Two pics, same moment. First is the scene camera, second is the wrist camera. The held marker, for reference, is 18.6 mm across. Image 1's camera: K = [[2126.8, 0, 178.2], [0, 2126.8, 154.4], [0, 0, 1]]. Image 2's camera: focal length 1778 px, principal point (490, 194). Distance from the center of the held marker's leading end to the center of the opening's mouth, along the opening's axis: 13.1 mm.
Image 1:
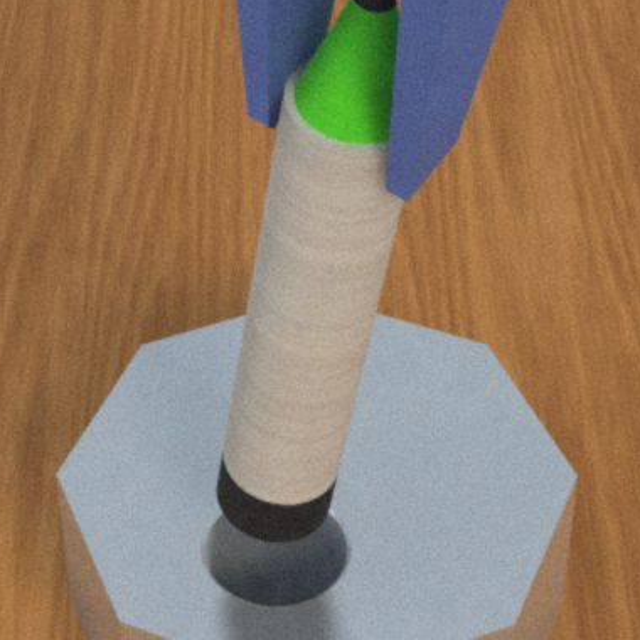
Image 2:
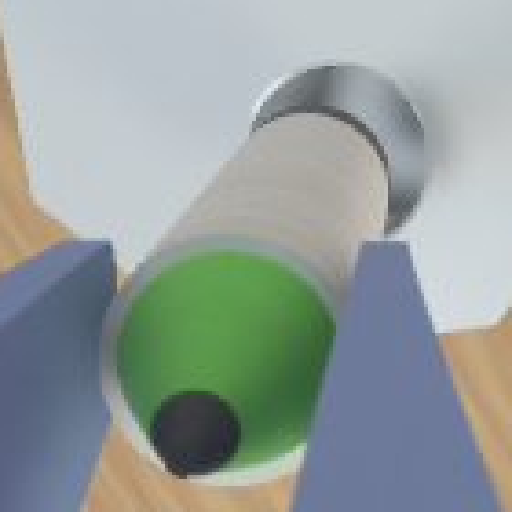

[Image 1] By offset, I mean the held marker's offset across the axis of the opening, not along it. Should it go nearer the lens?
No

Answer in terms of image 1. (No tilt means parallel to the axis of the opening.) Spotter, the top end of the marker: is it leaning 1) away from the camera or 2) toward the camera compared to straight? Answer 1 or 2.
2

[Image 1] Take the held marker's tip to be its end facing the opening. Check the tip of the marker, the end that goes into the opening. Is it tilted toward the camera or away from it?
Away from it

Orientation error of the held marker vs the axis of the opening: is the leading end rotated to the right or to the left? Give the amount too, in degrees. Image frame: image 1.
8° left

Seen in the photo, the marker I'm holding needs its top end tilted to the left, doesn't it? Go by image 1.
Yes

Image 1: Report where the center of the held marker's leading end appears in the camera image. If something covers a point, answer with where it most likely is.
(272, 497)

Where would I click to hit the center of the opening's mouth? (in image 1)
(276, 546)

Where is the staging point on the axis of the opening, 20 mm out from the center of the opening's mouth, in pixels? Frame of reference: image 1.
(274, 464)

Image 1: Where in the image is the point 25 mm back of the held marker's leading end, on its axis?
(292, 402)

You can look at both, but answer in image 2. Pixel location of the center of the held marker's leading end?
(313, 179)

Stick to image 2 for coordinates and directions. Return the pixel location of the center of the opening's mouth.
(335, 158)

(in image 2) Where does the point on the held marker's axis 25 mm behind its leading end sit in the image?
(298, 213)

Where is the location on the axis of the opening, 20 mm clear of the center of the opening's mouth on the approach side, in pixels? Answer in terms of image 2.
(298, 180)

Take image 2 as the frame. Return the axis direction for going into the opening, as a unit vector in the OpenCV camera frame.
[0.13, -0.14, 0.98]

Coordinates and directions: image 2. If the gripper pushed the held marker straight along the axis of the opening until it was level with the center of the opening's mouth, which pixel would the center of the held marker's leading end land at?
(337, 165)

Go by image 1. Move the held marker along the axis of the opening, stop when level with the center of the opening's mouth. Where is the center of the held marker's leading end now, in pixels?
(274, 550)
